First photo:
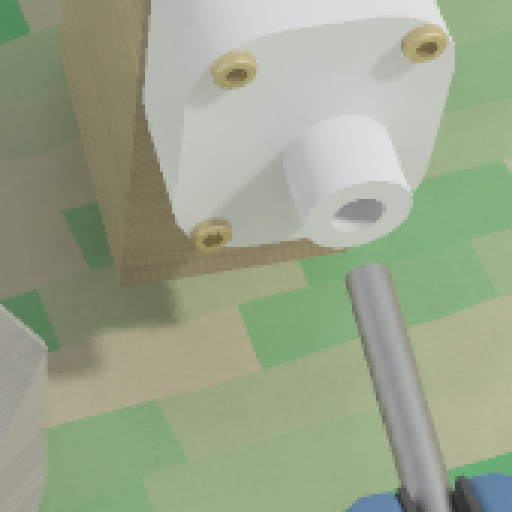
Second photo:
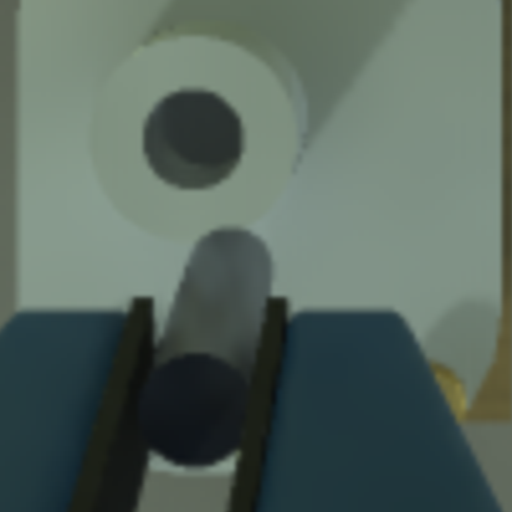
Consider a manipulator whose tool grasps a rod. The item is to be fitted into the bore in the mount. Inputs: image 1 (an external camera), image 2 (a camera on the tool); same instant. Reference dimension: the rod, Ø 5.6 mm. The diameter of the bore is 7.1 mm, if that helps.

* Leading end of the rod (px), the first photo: (367, 275)
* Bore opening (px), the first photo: (358, 214)
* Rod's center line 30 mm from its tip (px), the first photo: (429, 501)
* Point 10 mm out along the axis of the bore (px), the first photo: (381, 278)
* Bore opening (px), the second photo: (193, 139)
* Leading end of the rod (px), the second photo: (230, 270)
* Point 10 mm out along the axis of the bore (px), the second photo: (176, 162)
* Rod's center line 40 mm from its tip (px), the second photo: (196, 405)
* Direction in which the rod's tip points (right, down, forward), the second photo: [-0.06, 0.02, 1.00]
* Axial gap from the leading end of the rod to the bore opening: 13.3 mm
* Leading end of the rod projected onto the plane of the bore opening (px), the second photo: (248, 232)
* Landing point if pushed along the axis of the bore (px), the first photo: (336, 189)
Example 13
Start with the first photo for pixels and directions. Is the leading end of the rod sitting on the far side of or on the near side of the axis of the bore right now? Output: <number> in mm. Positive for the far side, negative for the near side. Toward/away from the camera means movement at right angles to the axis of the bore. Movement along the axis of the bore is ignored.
-7.3
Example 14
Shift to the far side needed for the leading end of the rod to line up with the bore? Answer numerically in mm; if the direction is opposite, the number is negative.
7.3
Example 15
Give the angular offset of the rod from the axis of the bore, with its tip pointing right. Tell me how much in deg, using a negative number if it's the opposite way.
3.6
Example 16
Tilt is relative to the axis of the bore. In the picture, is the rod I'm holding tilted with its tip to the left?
No
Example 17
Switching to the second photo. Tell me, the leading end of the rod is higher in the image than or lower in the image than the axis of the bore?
Lower
